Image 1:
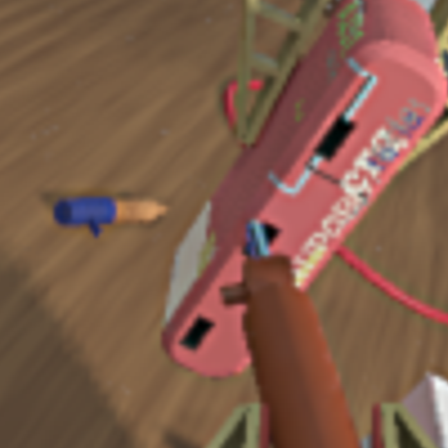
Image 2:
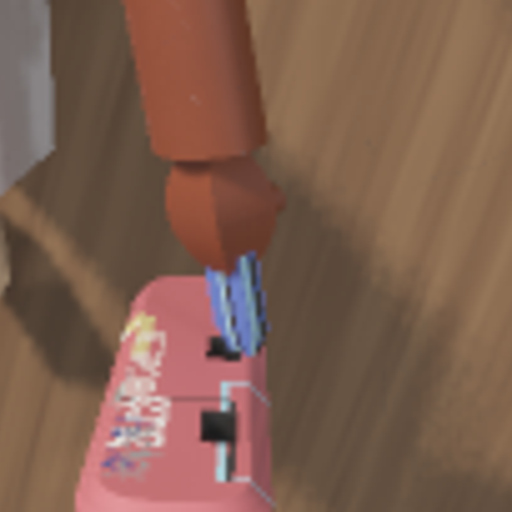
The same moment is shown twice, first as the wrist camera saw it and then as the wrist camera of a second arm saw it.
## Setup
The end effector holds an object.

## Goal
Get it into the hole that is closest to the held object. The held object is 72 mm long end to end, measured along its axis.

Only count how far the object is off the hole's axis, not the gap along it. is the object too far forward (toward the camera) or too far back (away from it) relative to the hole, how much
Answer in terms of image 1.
too far forward, 2.8 mm
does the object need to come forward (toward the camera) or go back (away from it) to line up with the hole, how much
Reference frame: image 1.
back, 2.8 mm
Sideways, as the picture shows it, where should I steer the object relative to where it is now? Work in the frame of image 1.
Further right
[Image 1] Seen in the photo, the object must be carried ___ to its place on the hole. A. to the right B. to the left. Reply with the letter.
A
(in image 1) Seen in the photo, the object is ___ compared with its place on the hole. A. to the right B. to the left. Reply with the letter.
B
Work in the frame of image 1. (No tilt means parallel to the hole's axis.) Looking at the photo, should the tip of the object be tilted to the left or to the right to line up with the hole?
To the right.
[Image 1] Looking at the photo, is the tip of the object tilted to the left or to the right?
To the left.
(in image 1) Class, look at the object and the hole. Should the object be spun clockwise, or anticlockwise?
clockwise
